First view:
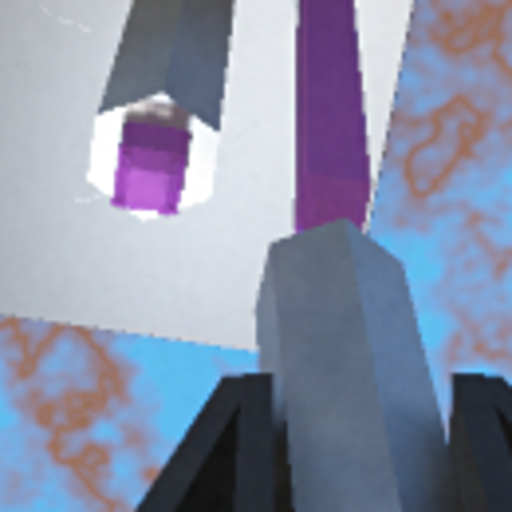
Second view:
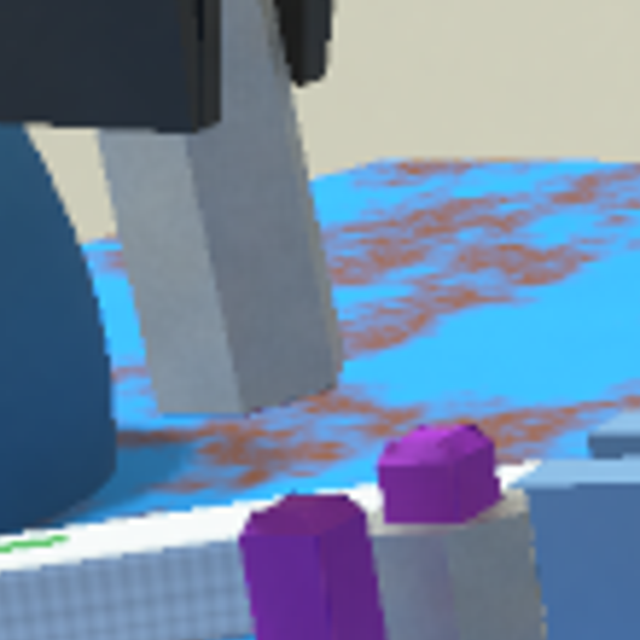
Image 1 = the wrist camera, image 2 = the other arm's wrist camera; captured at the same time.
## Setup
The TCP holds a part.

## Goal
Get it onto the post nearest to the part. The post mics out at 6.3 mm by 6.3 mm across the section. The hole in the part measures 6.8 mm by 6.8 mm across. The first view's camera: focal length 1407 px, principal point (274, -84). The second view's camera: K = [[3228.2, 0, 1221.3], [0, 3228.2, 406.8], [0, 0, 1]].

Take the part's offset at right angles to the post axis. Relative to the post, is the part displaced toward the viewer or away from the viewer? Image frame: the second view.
Away from the viewer
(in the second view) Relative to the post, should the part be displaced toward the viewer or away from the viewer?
Toward the viewer
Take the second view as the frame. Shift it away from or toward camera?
Toward
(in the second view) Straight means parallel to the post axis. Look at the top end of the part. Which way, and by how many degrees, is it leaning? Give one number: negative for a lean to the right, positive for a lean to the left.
+2°
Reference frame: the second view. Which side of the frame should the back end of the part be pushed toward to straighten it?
Right
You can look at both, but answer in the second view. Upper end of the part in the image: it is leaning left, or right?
left
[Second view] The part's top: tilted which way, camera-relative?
Toward the camera.
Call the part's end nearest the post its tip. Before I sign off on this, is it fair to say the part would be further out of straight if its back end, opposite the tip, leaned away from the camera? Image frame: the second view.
No
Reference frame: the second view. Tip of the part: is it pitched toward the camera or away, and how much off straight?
Away, 4°
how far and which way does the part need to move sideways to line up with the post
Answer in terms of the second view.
1.6 mm right
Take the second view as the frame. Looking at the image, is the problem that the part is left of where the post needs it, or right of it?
It's left of it.
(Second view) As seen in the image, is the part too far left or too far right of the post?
Too far left
